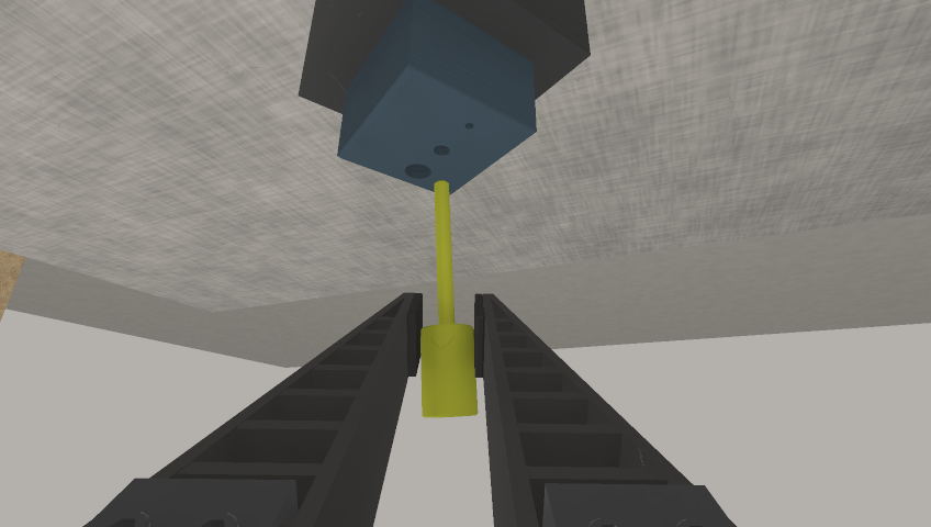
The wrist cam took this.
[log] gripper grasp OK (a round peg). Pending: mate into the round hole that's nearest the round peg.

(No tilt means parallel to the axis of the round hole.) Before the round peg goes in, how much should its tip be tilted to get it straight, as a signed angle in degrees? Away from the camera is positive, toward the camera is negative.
+5°
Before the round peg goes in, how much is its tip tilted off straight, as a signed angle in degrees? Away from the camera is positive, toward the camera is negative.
-5°
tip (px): [441, 182]
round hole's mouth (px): [441, 150]
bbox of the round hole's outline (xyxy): [433, 145, 450, 155]
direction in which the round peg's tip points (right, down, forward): [-0.05, -0.96, 0.29]
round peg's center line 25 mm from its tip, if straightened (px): [438, 255]
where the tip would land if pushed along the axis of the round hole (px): [442, 150]
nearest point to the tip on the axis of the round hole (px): [440, 182]
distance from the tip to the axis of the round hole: 0.3 mm
